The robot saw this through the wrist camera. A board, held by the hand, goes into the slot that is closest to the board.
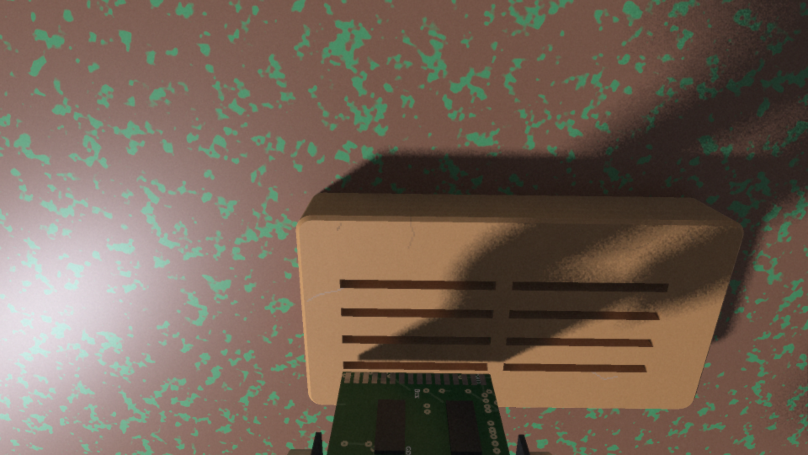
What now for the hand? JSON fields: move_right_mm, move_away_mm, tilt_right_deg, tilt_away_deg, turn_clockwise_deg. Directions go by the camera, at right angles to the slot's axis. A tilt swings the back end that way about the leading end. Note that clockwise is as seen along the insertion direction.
{"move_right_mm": -0.1, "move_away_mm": 0.1, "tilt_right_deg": 0, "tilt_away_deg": 0, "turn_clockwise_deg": 0}
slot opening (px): (415, 366)
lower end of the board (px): (416, 375)
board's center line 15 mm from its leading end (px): (417, 425)
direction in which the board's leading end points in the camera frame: [0.01, -0.37, 0.93]
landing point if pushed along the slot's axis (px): (415, 365)
